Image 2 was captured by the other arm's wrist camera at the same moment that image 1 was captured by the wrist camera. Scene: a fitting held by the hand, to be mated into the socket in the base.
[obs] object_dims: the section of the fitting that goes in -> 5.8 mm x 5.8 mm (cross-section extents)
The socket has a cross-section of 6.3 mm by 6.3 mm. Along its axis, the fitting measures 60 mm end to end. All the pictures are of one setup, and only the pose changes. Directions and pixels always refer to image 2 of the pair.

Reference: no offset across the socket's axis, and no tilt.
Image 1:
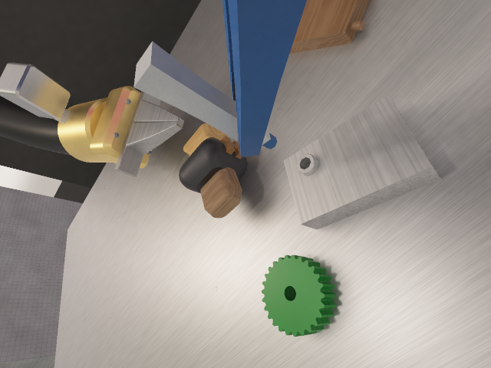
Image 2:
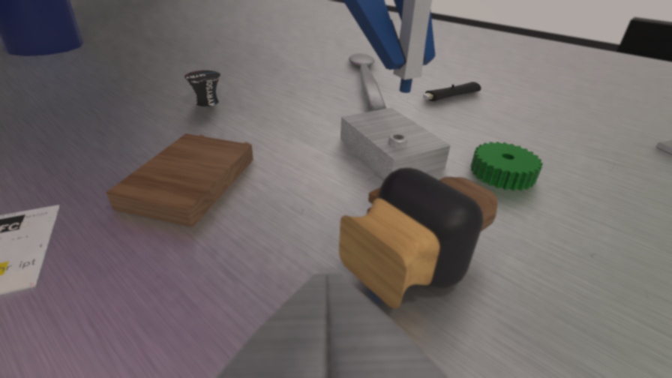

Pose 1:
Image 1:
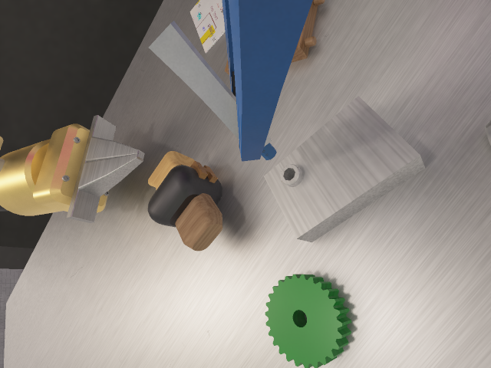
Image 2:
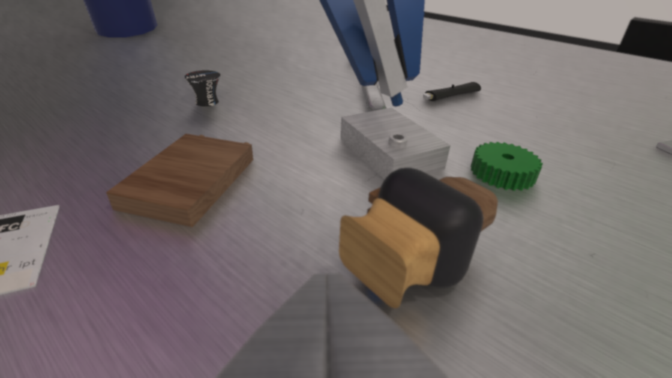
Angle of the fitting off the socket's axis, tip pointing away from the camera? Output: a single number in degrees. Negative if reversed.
8.4
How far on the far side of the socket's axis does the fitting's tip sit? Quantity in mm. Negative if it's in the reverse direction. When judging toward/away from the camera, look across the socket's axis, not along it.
2
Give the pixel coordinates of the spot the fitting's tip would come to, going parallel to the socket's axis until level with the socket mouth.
[393, 135]

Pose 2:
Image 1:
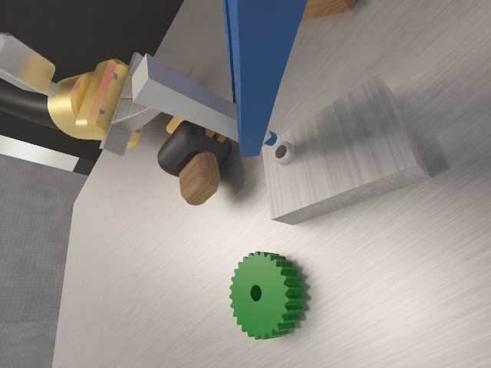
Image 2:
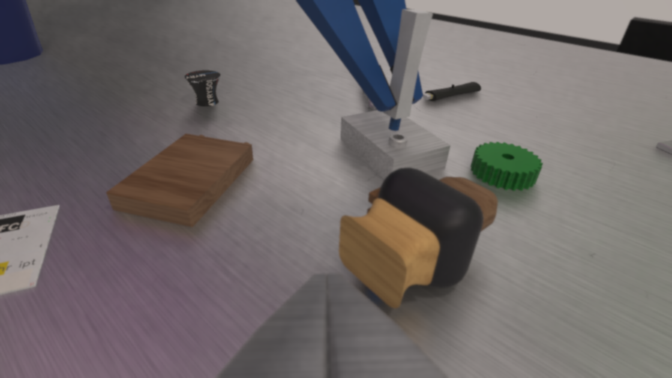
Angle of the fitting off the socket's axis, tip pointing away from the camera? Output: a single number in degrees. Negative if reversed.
-3.3
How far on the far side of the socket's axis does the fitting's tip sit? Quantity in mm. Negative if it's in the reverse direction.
-2
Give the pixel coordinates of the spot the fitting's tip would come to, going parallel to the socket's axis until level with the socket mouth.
[392, 138]
